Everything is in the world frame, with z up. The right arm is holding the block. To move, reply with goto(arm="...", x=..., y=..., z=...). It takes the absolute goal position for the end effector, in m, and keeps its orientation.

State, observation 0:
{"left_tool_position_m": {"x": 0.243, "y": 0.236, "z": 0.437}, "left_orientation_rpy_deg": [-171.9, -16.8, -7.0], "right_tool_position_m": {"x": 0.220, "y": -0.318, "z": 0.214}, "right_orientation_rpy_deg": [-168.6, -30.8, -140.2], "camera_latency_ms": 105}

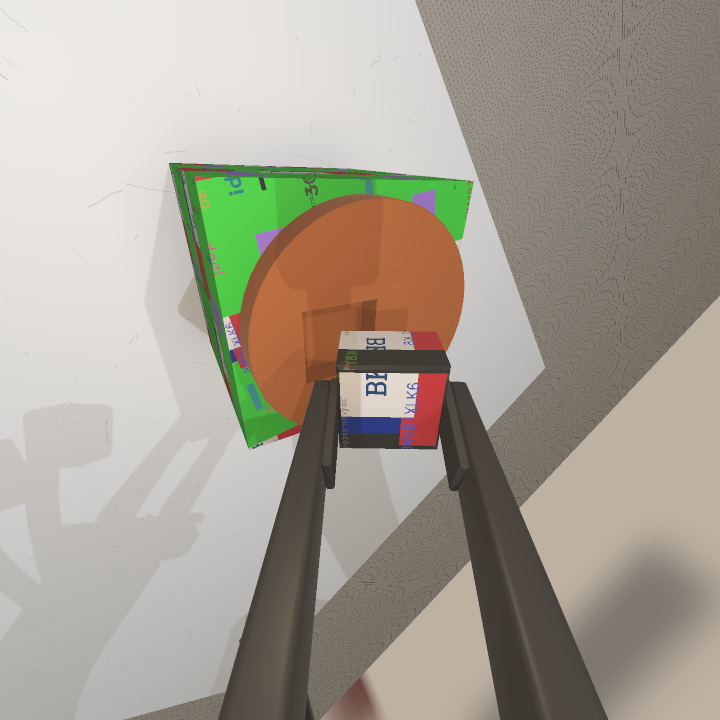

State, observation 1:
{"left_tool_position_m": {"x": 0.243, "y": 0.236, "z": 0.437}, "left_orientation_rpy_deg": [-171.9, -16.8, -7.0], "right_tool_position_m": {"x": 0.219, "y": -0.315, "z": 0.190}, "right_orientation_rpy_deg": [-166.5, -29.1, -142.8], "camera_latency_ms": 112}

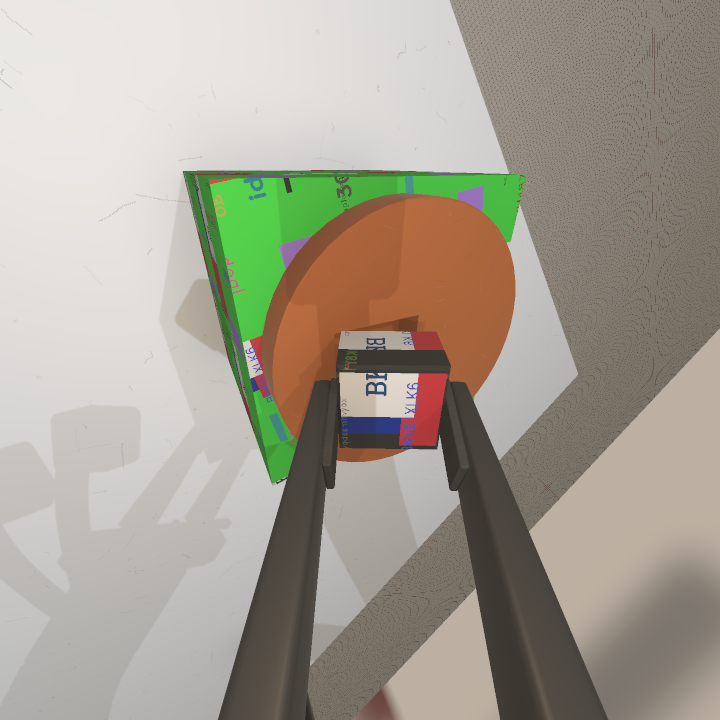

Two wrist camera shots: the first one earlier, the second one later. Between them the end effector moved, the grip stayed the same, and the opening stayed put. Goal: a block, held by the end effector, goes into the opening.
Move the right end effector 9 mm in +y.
goto(arm="right", x=0.219, y=-0.306, z=0.190)

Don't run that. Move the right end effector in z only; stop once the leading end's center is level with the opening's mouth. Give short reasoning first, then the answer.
Now at {"x": 0.219, "y": -0.315, "z": 0.190}
Move by {"x": 0.000, "y": 0.000, "z": -0.007}
x: 0.219 + 0.000 = 0.219
y: -0.315 + 0.000 = -0.315
z: 0.190 - 0.007 = 0.183
So: goto(arm="right", x=0.219, y=-0.315, z=0.183)
